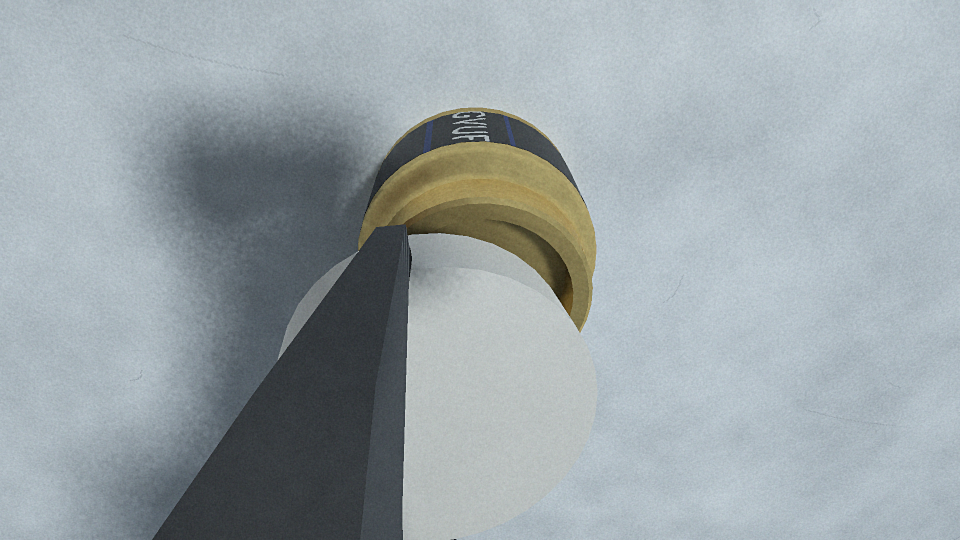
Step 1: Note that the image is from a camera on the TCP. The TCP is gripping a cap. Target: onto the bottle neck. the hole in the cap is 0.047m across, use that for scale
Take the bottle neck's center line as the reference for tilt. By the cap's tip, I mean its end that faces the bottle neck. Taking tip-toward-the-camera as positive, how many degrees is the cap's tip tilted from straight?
-7 degrees
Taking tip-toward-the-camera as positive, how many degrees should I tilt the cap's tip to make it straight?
7 degrees
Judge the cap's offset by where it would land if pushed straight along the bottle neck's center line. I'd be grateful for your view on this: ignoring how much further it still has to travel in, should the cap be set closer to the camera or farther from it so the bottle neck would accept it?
closer
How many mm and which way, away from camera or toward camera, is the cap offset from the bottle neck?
2 mm away from the camera.
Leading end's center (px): (431, 369)
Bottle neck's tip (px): (480, 303)
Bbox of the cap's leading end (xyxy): [280, 232, 569, 481]
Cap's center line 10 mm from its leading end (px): (436, 402)
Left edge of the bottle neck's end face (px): (371, 304)
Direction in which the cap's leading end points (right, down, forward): [-0.16, -0.39, 0.91]
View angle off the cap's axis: 33°
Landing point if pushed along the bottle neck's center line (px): (433, 313)
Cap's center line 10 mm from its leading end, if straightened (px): (428, 409)
